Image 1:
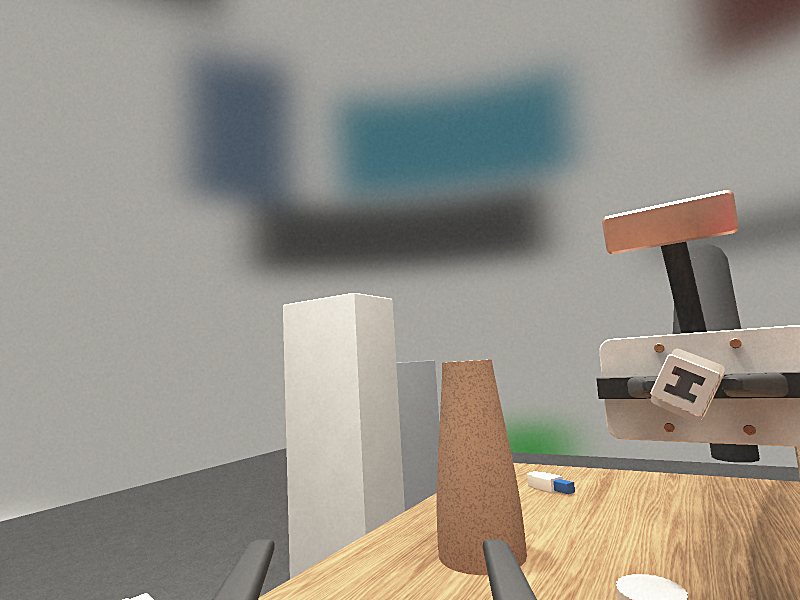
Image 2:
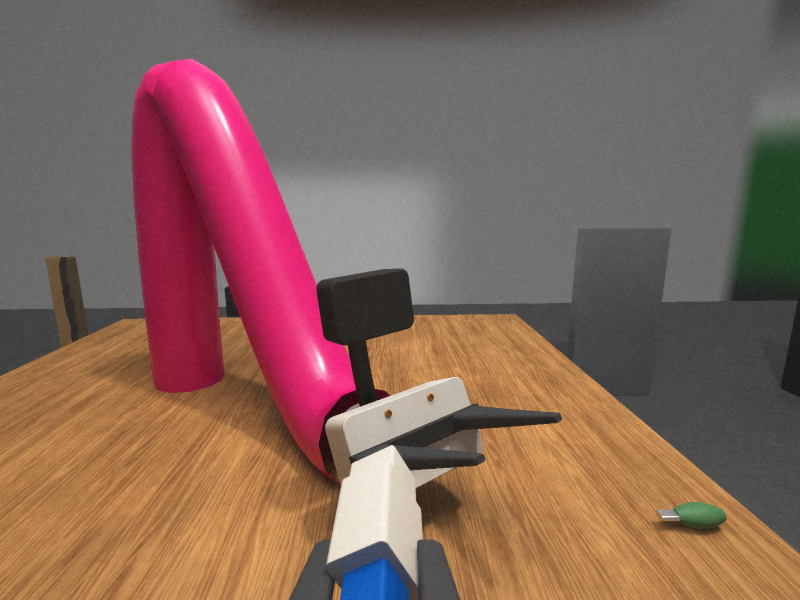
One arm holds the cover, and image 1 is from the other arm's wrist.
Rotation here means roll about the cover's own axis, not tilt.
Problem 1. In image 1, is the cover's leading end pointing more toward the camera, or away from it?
Toward
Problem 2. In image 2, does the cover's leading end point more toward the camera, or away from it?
Away
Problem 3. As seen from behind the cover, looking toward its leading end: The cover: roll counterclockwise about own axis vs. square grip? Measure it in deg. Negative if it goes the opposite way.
28
